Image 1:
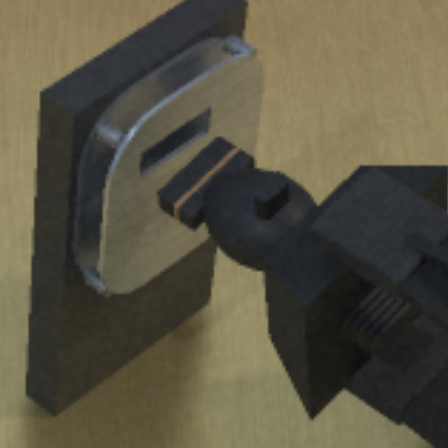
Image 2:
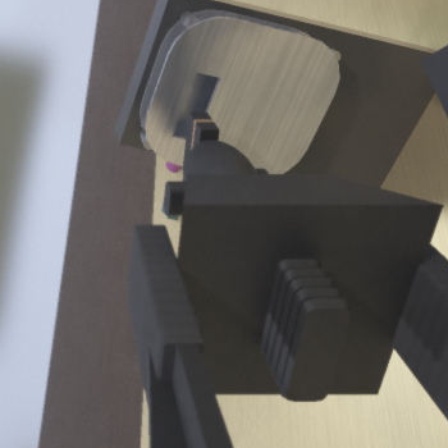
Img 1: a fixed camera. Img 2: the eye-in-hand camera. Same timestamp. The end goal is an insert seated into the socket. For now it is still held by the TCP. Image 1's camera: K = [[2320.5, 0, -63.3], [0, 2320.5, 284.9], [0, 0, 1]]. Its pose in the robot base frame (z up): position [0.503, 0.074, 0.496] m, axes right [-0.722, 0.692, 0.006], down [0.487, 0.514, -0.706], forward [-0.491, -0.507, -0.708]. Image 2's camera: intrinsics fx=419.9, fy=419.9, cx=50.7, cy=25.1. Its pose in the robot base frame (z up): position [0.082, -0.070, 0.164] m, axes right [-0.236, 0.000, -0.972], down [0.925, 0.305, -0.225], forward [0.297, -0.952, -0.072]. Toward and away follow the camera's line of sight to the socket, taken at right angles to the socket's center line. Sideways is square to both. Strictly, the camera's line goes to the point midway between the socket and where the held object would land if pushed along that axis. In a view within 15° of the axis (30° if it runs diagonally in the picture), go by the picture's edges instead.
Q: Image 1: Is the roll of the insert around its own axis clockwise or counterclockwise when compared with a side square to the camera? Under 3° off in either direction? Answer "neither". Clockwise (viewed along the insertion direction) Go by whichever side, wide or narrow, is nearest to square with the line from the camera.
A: Clockwise
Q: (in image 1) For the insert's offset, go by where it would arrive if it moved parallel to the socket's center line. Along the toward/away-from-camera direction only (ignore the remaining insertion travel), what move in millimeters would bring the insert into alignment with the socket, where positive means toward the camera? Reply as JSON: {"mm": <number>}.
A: {"mm": -6.5}
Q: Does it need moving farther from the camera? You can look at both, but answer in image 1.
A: Yes.
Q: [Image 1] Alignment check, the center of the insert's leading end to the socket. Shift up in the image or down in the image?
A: Up
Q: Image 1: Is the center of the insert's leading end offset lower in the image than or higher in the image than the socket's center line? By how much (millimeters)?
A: Lower, 4.2 mm
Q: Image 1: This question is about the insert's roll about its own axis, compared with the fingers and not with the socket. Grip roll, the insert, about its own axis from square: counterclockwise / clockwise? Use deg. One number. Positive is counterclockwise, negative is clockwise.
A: 0
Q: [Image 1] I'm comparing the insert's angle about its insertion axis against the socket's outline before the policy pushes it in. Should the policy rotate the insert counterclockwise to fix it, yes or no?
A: No.
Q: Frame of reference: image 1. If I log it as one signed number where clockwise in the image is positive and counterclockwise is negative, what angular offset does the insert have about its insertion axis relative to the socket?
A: -14°
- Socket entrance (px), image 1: (175, 142)
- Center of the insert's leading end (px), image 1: (188, 170)
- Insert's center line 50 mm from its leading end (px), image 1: (340, 270)
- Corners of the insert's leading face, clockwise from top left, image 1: (157, 192), (216, 136), (218, 150), (159, 205)
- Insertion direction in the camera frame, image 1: [-0.69, -0.51, 0.51]
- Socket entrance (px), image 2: (196, 108)
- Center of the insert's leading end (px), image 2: (193, 140)
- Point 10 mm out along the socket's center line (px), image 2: (205, 122)
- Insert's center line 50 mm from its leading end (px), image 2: (262, 261)
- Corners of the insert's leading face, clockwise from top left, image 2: (188, 111), (205, 111), (198, 168), (182, 168)
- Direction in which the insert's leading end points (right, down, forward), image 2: [0.00, -0.31, 0.95]
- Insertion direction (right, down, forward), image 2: [0.00, -0.31, 0.95]
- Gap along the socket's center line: 10.9 mm
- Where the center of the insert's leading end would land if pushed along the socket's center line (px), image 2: (184, 124)
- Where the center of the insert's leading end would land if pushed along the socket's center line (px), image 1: (156, 150)
